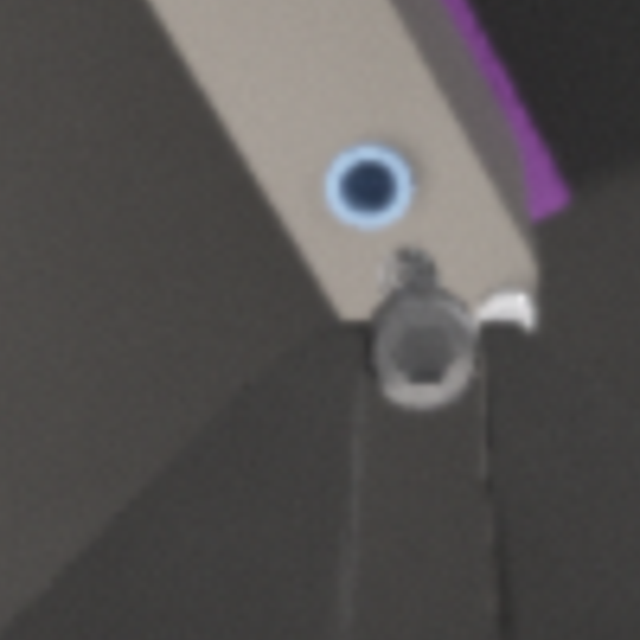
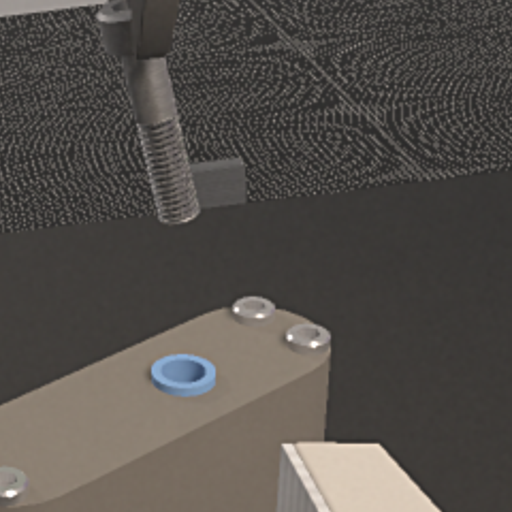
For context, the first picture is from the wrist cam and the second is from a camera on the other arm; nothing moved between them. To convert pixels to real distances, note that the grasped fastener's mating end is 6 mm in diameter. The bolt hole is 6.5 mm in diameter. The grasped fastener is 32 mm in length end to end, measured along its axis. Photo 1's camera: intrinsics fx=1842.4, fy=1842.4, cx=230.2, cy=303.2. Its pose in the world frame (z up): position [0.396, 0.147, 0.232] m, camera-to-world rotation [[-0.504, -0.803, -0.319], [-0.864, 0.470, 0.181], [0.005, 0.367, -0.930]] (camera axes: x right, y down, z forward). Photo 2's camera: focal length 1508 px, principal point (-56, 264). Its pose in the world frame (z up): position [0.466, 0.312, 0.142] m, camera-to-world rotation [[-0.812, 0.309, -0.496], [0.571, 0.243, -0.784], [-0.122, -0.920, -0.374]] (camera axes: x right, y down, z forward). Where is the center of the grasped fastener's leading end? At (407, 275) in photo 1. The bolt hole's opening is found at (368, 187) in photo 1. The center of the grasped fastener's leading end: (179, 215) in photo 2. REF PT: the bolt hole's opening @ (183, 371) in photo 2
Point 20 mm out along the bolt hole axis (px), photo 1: (362, 261)
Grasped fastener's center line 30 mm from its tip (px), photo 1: (423, 349)
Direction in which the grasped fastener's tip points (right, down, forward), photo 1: [0.05, -0.21, 0.98]
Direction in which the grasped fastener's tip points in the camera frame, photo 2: [0.27, 0.86, 0.42]
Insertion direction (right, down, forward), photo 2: [0.05, 0.88, 0.46]
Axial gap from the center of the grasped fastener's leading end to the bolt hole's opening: 22.9 mm
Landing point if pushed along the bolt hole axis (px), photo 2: (176, 355)
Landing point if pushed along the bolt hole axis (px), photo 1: (409, 189)

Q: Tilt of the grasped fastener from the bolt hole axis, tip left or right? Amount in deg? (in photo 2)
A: Right, 13 degrees

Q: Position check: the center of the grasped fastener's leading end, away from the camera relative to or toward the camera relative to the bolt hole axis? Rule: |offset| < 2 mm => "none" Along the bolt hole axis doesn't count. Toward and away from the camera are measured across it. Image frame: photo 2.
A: Away

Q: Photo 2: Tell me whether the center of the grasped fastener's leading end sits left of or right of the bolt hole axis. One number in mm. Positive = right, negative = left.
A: -1.0

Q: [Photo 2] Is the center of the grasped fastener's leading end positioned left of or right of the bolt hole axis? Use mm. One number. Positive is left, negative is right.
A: 1.0
